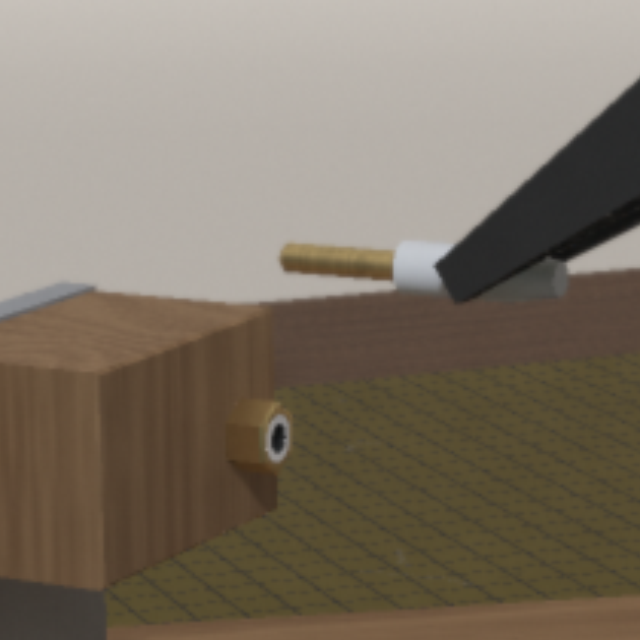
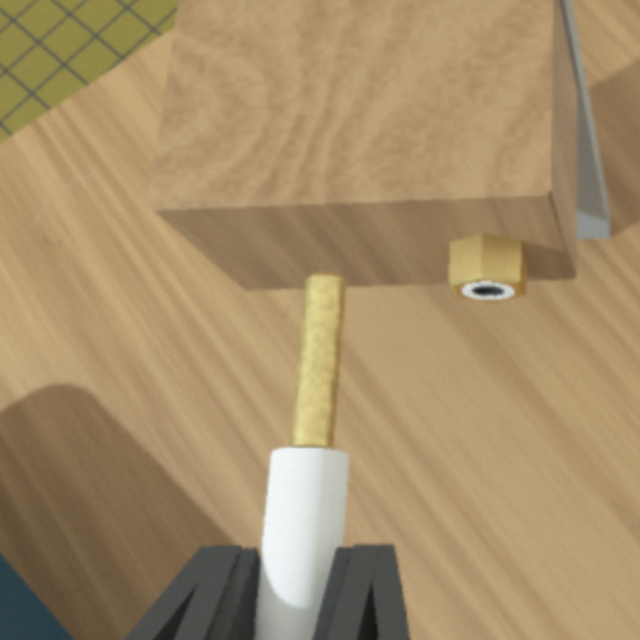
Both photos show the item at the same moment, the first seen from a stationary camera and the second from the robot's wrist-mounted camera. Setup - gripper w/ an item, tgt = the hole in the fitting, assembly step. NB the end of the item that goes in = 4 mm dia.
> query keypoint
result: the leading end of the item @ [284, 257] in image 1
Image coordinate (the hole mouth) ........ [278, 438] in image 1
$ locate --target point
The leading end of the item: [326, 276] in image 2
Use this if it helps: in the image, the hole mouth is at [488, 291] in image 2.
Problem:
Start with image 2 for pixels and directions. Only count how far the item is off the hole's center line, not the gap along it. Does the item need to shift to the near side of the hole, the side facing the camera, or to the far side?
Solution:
far

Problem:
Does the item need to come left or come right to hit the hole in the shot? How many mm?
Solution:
Right, 17.8 mm

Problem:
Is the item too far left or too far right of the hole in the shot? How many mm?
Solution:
Left, 17.8 mm
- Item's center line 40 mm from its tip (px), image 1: [558, 279]
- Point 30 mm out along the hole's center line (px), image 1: [474, 460]
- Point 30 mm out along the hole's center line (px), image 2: [480, 534]
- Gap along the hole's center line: 7.9 mm
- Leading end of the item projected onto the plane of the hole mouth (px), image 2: [333, 204]
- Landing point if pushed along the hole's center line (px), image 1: [232, 253]
